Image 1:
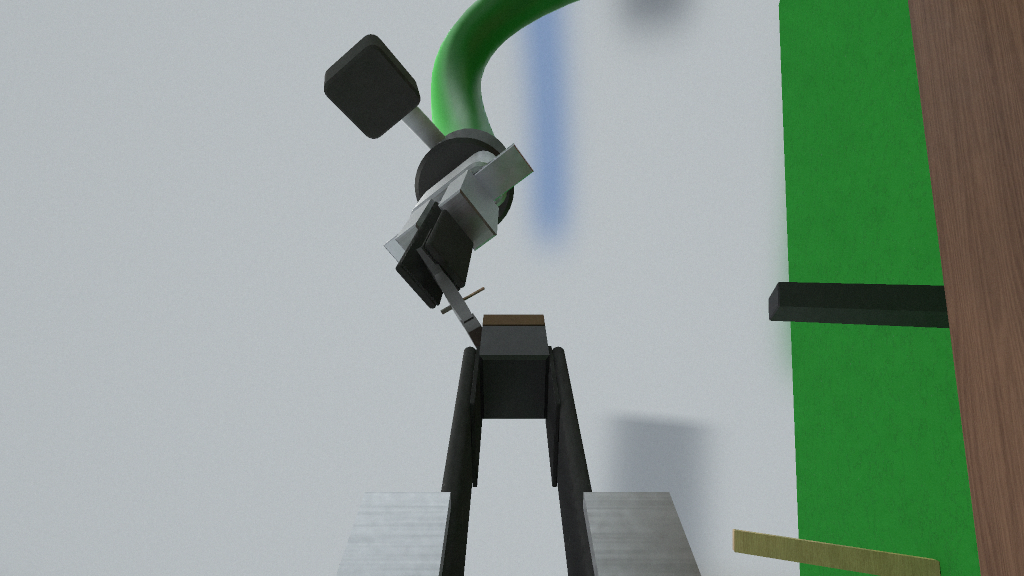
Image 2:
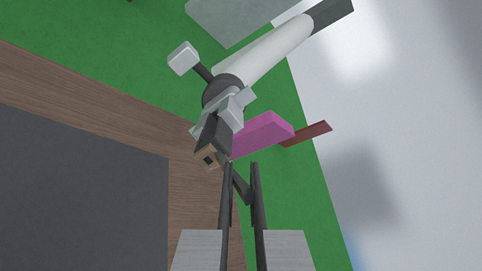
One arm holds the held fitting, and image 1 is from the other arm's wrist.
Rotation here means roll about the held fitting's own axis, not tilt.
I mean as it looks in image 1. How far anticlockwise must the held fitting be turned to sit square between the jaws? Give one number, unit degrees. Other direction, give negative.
15
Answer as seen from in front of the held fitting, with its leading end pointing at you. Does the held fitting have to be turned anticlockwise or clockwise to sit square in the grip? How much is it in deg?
anticlockwise, 15 deg
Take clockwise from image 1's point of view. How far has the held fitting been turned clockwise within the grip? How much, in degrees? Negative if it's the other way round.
15
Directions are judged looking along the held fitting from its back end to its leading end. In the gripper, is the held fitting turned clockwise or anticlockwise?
anticlockwise
